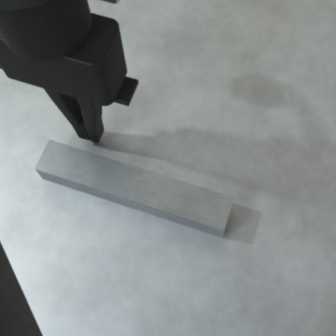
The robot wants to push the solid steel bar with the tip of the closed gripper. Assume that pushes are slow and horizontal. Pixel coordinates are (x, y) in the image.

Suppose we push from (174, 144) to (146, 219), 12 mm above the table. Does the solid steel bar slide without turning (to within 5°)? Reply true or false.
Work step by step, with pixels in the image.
In the image, it goes mostly down.
The center of mass is at (134, 187).
The push's line passes right of the center of mass.
Pushing down, right of the center of mass, turns it clockwise.
Answer: false
